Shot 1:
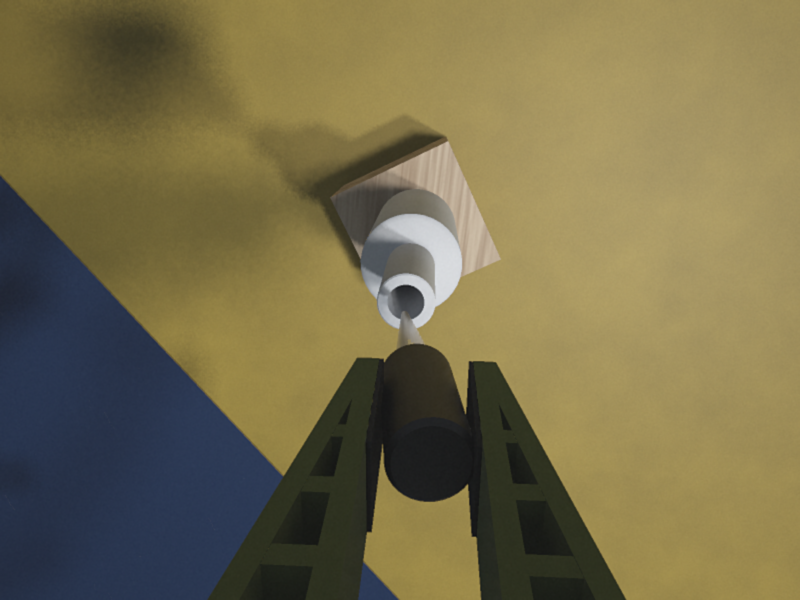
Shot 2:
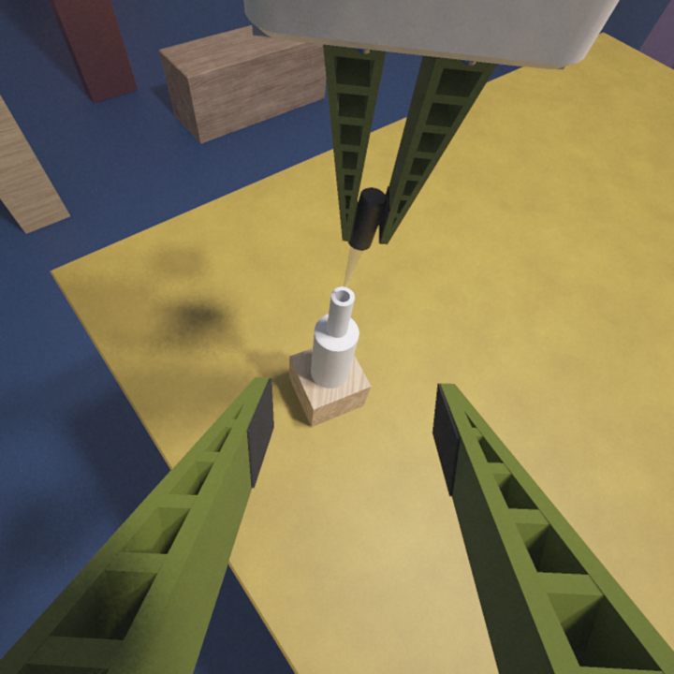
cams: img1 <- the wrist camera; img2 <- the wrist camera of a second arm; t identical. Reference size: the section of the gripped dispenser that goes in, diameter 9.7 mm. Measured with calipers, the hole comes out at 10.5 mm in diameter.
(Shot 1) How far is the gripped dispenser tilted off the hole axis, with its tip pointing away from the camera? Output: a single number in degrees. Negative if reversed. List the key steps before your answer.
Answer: If it were straight, the gripped dispenser would be seen about 18° from end-on
It's seen about 18° from end-on
Its tail end leans 18 - 18 = 0°
Final answer: 0
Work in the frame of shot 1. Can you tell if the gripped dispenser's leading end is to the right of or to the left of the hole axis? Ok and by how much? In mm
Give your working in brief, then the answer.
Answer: Tip at [404, 314], hole at [405, 302]
Gap along the axis ≈ 11.7 mm
Pushed straight in, it lands at [406, 302]
Its miss has a component of 0.5 px to the right
Scale that way ≈ 3.55 px/mm
Offset = 0.5 / 3.55 = 0.1 mm
Final answer: Right, 0.1 mm
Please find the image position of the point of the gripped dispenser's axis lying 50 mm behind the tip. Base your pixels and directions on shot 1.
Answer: [418, 391]
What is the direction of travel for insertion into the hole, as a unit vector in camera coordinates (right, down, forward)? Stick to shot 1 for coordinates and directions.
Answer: [0.05, -0.27, 0.96]
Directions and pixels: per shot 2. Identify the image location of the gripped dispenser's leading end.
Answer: [344, 285]
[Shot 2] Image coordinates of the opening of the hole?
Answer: [342, 296]
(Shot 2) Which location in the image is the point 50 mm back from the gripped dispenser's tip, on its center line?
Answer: [362, 233]
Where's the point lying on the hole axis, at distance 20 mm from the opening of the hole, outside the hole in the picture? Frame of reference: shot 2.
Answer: [345, 278]
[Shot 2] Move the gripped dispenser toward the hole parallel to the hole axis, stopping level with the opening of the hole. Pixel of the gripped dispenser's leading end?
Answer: [343, 296]
